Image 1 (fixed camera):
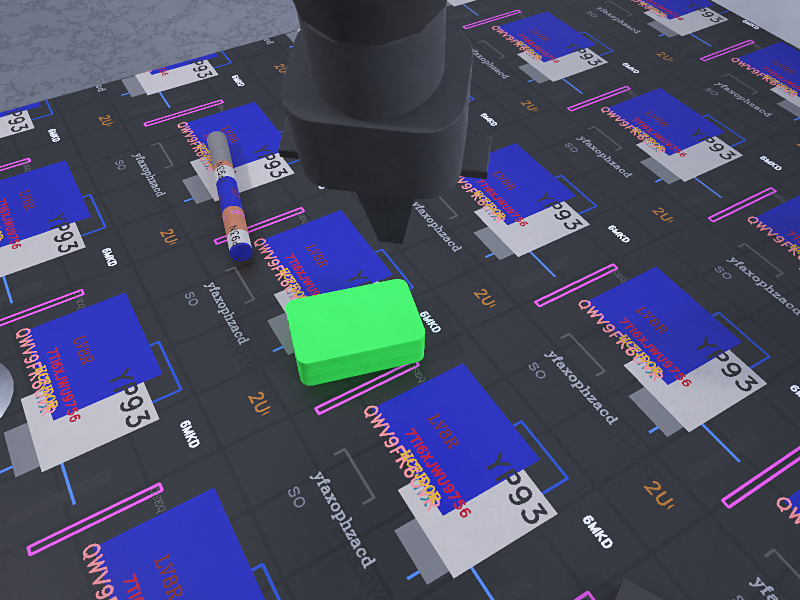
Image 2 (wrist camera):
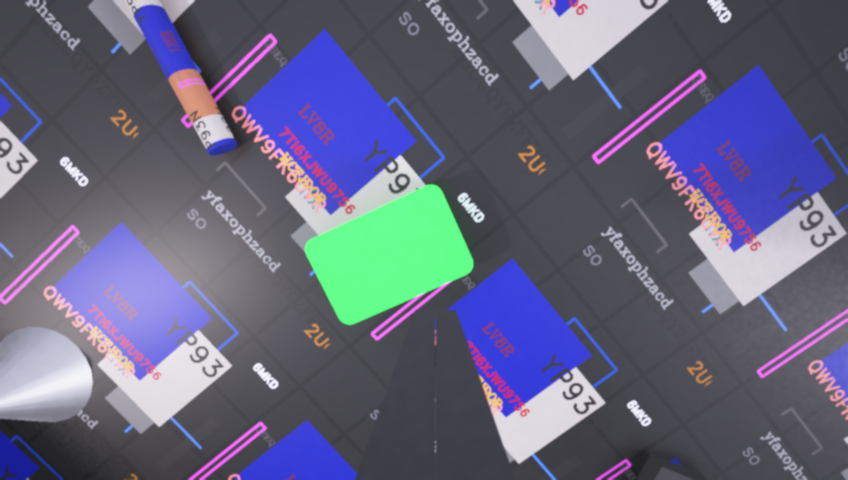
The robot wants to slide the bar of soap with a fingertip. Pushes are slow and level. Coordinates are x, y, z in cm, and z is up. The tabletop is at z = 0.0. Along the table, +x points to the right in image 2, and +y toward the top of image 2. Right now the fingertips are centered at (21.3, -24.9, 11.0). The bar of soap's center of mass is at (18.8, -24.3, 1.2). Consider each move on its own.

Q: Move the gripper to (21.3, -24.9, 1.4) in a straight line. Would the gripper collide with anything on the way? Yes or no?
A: Yes

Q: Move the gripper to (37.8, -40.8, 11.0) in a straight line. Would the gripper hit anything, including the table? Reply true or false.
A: false

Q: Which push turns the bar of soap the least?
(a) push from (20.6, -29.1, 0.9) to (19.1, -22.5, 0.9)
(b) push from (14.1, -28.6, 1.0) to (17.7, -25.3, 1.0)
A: (b)

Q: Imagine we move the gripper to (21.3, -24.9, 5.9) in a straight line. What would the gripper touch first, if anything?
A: Nothing

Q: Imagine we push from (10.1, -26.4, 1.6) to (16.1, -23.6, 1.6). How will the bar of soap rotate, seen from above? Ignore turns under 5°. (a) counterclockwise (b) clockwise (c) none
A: b

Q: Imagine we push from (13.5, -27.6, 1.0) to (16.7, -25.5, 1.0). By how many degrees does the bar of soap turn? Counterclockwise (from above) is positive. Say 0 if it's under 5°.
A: 0

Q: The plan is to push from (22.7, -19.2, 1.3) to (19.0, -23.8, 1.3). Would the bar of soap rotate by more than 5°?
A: No.
